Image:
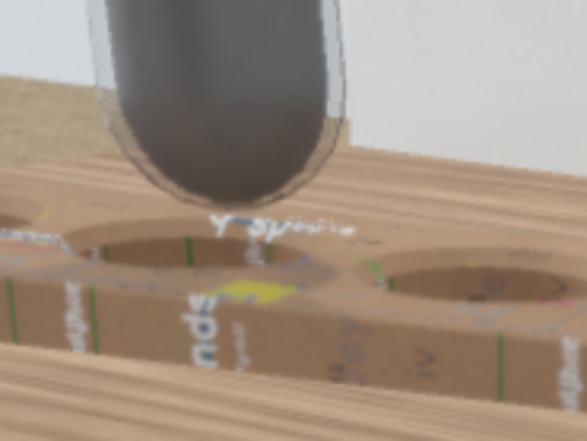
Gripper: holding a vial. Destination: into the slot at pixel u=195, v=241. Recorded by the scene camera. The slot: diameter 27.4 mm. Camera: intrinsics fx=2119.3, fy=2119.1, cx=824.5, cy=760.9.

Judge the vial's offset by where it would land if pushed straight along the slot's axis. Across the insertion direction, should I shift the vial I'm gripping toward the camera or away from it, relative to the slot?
I should shift it away from the camera.

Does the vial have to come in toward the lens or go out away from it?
out

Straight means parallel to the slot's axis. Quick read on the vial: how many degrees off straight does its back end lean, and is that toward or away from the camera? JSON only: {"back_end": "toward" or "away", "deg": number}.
{"back_end": "away", "deg": 5}

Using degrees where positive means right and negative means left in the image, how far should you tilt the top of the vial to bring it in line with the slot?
3°

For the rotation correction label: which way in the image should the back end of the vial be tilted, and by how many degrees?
Right, 3°

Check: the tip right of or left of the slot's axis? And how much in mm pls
right, 4.9 mm

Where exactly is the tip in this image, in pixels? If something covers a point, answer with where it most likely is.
(236, 209)

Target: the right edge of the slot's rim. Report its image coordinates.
(313, 242)

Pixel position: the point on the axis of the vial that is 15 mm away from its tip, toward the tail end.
(221, 68)

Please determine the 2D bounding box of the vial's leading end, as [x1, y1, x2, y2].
[212, 206, 261, 211]

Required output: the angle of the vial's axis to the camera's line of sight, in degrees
85 degrees

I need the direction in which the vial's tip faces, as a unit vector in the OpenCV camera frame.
[0.01, 0.94, 0.35]

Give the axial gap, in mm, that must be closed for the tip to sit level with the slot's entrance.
6.4 mm

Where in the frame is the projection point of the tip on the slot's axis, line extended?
(191, 186)
